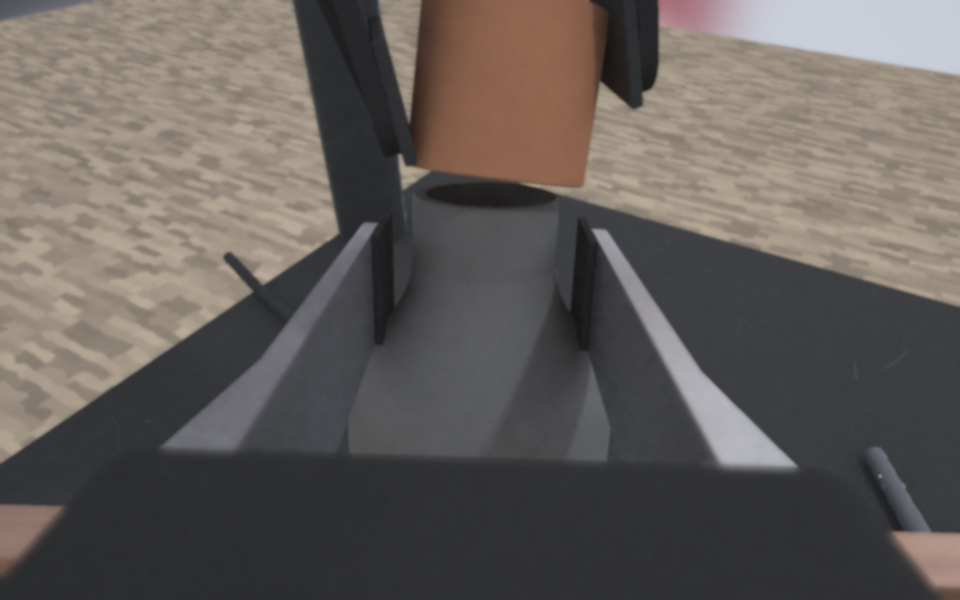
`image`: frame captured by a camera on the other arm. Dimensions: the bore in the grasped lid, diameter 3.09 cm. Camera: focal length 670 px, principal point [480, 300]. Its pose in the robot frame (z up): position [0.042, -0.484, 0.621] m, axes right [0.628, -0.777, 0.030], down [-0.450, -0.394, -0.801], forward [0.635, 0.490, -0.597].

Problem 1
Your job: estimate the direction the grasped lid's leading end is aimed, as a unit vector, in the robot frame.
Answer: [-0.37, -0.18, -0.91]
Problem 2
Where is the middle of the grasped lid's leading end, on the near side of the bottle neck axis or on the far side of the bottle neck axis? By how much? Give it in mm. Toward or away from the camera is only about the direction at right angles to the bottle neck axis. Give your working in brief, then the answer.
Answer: Leading end at [494, 175], bottle neck at [485, 193]
Gap along the axis ≈ 4.0 mm
Pushed straight on, it lands at [493, 195]
Its miss has a component of 1.7 px to the near side
Scale that way ≈ 0.99 px/mm
Offset = 1.7 / 0.99 = 1.7 mm
So: 1.7 mm to the near side
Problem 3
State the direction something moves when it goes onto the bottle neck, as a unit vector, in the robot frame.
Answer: [-0.22, -0.18, -0.96]
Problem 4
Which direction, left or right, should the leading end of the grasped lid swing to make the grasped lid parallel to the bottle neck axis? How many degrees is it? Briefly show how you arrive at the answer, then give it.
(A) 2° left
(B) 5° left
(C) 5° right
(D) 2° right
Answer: Leading end at [494, 175]
30 mm back along its center line: [515, 10]
If it were straight, that would be at [500, 7]
The difference has a component of 15.5 px right
At about 5.52 px/mm, that's 15.5 / 5.52 = 2.8 mm
Its back end leans asin(2.8 / 30) = 5° that way, so its leading end points left
So: C
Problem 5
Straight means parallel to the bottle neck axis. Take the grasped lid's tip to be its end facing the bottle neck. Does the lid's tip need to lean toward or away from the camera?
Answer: It needs to lean away from the camera.
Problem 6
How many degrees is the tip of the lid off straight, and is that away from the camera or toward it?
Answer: 7°, toward the camera
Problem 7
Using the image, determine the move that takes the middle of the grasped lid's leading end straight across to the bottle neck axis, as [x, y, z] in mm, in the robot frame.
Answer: [0.3, 2.3, -0.5]
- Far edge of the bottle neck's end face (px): [486, 181]
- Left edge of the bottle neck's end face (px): [415, 191]
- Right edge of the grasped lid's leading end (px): [582, 186]
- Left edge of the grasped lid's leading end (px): [406, 164]
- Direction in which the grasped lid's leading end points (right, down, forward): [-0.12, 0.97, 0.22]
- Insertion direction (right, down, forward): [-0.03, 0.94, 0.34]
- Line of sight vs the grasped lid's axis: 88°
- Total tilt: 9°
